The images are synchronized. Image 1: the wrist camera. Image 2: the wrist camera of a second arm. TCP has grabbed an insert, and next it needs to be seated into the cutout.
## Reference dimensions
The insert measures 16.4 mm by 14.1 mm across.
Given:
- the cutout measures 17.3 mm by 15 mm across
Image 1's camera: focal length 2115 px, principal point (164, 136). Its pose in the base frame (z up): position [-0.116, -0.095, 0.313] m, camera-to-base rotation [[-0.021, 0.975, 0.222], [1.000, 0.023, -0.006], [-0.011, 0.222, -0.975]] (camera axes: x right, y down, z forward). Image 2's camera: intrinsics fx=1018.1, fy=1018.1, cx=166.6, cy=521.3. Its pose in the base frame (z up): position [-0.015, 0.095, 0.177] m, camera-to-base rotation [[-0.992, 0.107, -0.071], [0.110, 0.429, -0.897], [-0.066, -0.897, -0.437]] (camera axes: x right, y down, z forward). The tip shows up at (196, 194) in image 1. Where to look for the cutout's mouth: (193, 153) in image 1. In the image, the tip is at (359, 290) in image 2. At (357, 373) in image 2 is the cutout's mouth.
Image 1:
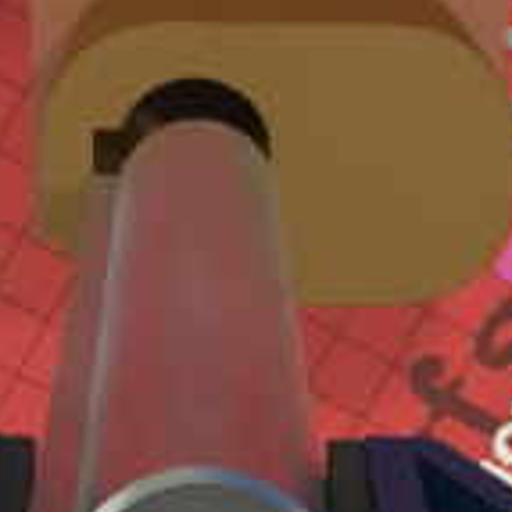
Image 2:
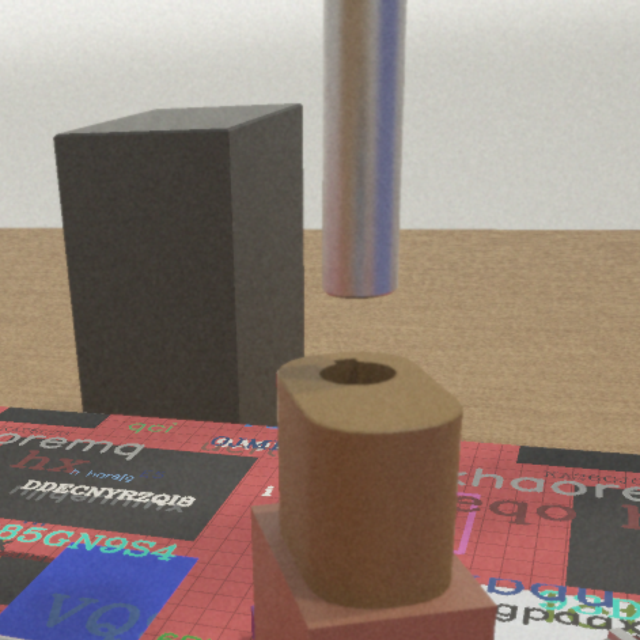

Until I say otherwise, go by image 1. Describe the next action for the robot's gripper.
It's lined up and straight, so slide it straight in.
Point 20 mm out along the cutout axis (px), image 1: (194, 205)
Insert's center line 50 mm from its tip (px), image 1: (199, 382)
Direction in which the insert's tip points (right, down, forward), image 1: [0.01, -0.22, 0.98]
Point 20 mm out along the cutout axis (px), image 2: (359, 271)
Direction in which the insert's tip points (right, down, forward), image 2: [0.07, 0.90, 0.44]
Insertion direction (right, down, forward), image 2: [0.07, 0.90, 0.44]
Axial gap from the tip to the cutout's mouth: 16 mm
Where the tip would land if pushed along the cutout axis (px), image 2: (358, 373)
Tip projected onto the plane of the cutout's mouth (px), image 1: (196, 152)
